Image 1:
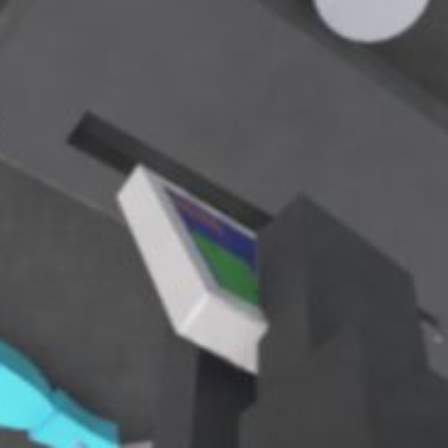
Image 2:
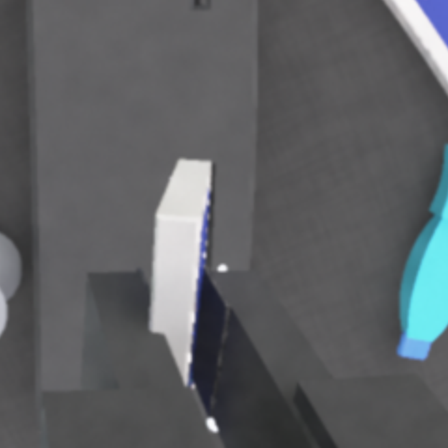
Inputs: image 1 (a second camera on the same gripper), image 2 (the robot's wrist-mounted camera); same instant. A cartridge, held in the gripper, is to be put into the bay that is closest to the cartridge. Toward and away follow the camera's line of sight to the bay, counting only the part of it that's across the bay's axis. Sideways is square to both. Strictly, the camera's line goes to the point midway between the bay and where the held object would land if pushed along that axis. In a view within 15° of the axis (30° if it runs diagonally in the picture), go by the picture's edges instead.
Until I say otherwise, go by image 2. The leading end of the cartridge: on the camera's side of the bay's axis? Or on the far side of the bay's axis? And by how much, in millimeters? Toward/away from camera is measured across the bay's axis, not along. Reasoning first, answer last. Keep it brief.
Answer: Image 2: leading end at (187, 278), bay at (195, 268)
Image 1: leading end at (245, 249), bay at (188, 189)
Let g be the gap along the axis, d the offset away from image 2's camera, and s the offset to the right in image 2
s ≈ -2.6 mm
In image 2 it looks 1.3 mm out along the axis: 0.34 g + 0.94 d + 0.02 s = 1.3
In image 1 it looks 12.8 mm out along the axis: 0.52 g - 0.34 d + 0.78 s = 12.8
Solving: g = 23.8 mm, d = -7.2 mm
Final answer: camera's side, 7.2 mm

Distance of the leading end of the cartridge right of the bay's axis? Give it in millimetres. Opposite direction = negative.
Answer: -2.6

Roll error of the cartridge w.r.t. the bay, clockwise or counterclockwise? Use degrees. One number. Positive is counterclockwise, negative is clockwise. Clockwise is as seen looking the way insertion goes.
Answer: -2

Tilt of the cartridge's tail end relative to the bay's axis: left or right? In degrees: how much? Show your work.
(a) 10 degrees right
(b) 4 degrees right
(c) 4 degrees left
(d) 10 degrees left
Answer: Leading end at (187, 278)
30 mm back along its center line: (176, 331)
If it were straight, that would be at (207, 331)
The difference has a component of 29.0 px left
At about 5.52 px/mm, that's 29.0 / 5.52 = 5.3 mm
Its tail end leans asin(5.3 / 30) = 10° that way, so its leading end points right
Final answer: d
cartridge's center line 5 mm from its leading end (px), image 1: (253, 260)
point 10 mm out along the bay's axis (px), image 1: (194, 215)
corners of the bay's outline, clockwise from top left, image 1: (86, 110), (302, 232), (278, 259), (64, 142)
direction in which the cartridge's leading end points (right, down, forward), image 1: [-0.25, -0.42, 0.87]
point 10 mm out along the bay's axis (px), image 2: (201, 281)
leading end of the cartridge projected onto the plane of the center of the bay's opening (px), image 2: (176, 247)
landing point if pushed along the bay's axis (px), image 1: (225, 182)
